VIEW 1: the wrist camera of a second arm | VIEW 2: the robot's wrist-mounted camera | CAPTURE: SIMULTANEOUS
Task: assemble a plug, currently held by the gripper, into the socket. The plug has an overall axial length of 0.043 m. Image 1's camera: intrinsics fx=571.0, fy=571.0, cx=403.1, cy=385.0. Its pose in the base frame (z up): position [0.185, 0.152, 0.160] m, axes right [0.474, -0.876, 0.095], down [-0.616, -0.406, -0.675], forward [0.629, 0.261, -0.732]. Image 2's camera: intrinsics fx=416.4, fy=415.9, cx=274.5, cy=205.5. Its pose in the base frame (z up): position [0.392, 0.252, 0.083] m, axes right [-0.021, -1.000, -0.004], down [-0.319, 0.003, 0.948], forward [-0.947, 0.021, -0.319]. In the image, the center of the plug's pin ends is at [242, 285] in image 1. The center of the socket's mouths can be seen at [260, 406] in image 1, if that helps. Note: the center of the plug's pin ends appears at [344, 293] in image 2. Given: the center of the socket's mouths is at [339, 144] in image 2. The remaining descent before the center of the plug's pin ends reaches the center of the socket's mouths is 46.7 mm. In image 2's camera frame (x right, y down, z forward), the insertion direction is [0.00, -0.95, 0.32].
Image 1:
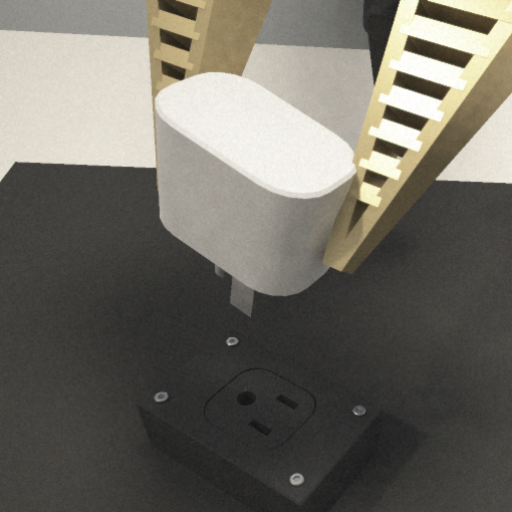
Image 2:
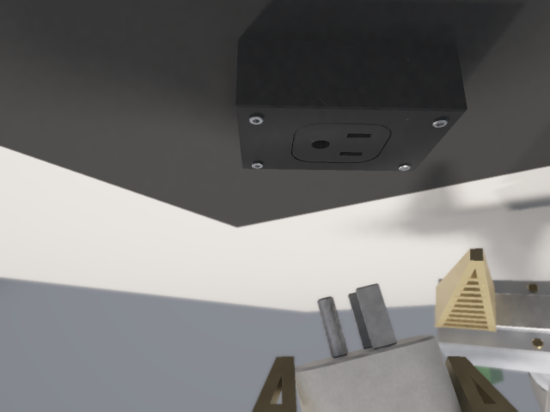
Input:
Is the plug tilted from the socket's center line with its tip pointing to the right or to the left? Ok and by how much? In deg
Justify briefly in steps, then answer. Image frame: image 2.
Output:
Tip at [344, 293]
30 mm back along its center line: [377, 406]
If it were straight, that would be at [350, 409]
The difference has a component of 27.0 px to the right
At about 3.91 px/mm, that's 27.0 / 3.91 = 6.9 mm
Its tail end leans asin(6.9 / 30) = 13° that way, so its tip points to the left
So: 13° left
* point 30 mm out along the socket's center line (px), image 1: [251, 335]
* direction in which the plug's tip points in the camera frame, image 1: [-0.30, 0.56, 0.77]
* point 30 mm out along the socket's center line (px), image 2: [343, 236]
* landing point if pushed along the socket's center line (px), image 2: [337, 144]
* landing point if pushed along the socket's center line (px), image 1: [259, 405]
